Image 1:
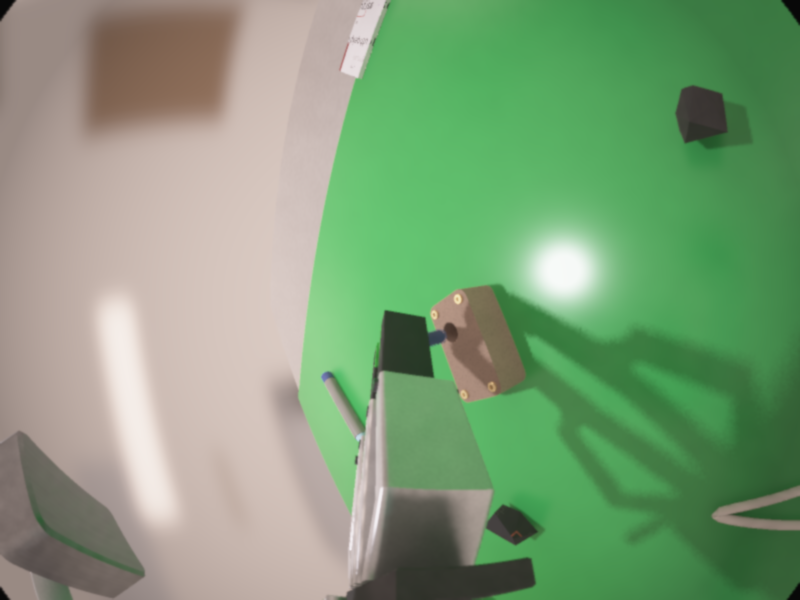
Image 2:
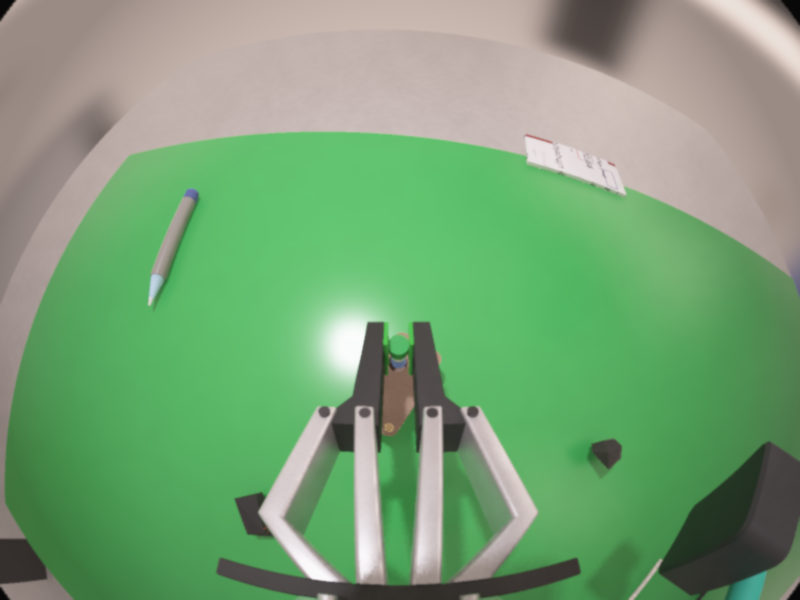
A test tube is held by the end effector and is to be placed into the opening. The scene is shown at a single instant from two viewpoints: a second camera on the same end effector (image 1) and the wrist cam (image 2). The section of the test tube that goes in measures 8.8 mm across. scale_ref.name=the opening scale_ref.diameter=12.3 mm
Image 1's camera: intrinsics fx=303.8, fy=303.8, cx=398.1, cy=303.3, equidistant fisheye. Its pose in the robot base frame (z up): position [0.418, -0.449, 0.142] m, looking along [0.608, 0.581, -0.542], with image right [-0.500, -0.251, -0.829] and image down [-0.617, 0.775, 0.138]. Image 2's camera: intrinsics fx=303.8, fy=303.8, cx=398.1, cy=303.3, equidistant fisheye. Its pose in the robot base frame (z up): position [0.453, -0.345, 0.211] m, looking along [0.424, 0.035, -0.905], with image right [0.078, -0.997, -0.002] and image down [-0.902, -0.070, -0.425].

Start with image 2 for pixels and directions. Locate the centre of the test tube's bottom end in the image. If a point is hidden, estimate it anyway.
[398, 361]
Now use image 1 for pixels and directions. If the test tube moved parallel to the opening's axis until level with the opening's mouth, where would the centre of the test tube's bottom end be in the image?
[451, 333]
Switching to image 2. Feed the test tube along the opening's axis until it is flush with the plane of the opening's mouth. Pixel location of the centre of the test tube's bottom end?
[398, 364]
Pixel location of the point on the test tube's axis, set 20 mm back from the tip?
[398, 352]
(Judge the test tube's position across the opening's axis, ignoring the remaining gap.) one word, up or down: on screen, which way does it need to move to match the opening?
up
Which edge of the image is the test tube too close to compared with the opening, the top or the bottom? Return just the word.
bottom
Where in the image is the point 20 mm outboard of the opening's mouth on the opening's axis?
[397, 354]
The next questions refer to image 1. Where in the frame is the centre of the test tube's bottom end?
[442, 335]
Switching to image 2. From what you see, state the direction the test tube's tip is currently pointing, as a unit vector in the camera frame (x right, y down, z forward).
[0.00, 0.43, 0.91]
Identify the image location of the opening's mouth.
[397, 362]
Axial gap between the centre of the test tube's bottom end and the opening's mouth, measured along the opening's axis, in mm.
7.7 mm
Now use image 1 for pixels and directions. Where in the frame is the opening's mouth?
[450, 332]
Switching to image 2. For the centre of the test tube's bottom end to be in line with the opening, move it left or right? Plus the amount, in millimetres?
left, 0.6 mm
